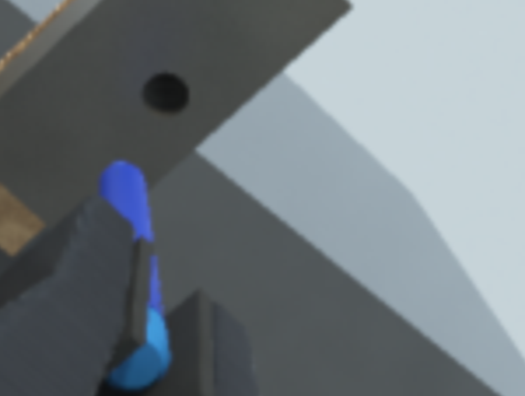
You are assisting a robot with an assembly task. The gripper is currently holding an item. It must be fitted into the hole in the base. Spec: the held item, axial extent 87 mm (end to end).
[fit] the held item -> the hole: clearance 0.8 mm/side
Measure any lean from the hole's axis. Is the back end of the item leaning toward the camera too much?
Yes
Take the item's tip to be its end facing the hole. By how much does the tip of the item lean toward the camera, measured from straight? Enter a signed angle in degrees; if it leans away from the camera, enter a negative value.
-6.4°
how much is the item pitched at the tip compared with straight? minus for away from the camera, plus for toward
-6.4°
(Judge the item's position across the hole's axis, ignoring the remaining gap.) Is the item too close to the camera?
No.
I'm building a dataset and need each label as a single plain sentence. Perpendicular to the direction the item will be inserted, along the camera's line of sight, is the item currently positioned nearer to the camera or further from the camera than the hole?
It is positioned further from the camera.
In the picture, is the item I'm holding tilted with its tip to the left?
Yes
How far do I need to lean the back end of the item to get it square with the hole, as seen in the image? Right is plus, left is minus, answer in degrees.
-4.0°
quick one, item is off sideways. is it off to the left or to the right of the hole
to the left
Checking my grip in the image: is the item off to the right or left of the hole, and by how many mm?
Left, 7.6 mm
